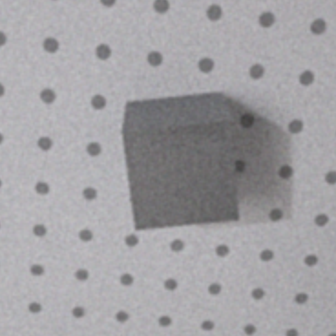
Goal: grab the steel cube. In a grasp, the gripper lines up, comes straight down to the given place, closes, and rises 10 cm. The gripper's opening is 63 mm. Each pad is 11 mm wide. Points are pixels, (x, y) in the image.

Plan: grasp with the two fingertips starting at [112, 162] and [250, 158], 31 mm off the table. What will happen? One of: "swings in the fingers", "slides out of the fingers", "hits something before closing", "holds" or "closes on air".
holds
